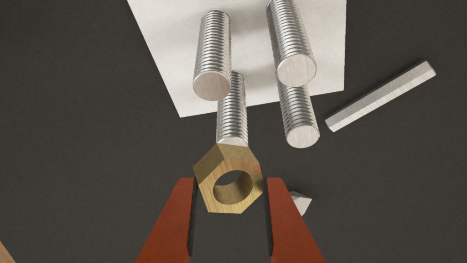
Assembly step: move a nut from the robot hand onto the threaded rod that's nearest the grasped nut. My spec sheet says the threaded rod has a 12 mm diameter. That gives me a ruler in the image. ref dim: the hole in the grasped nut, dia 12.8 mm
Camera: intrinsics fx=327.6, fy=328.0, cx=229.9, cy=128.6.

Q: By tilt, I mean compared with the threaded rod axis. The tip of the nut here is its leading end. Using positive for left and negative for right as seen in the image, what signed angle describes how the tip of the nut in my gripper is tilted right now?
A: 16°

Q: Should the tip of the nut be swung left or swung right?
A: It should be swung right.

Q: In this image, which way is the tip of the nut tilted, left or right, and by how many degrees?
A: Left, 16 degrees

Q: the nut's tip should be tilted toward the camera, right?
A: yes

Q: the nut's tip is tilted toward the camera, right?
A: no

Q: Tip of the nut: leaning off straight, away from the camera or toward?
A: Away

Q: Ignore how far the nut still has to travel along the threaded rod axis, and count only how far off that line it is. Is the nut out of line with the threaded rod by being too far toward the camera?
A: Yes

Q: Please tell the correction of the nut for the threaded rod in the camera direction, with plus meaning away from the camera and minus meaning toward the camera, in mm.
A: +2.1 mm

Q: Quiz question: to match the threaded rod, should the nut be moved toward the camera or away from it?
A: Away from it

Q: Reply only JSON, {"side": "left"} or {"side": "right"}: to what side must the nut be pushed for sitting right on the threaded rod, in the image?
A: {"side": "right"}

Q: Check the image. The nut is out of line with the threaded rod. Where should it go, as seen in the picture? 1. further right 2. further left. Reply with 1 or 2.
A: 1
